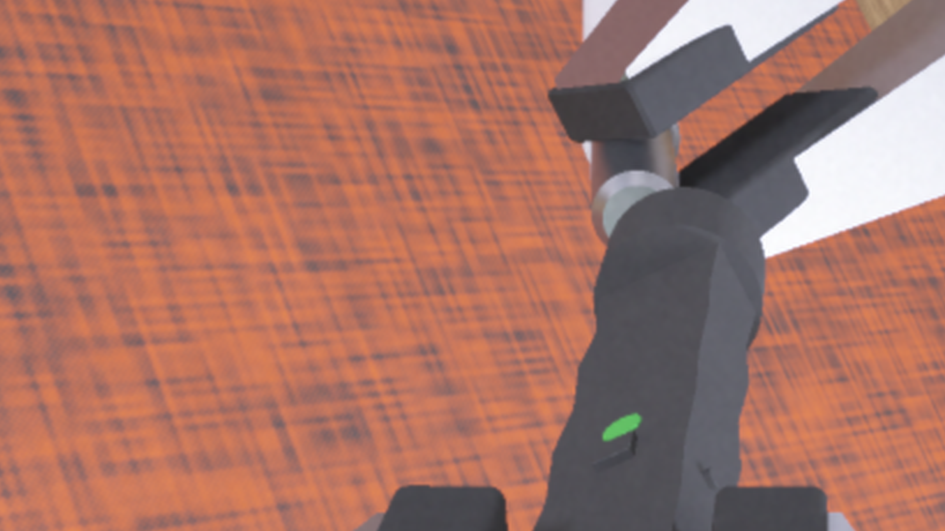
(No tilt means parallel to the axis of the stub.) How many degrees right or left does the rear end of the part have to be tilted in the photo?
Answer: 7° right.

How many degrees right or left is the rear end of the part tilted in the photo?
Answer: 7° left.

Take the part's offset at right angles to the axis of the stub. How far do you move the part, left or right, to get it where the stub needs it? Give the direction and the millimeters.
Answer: 4.5 mm left

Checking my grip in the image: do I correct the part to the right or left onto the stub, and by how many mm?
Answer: Left, 4.5 mm

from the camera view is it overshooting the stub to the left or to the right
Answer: to the right

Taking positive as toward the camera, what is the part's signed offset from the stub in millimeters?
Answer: +3.1 mm

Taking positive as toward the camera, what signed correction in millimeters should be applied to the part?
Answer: -3.1 mm
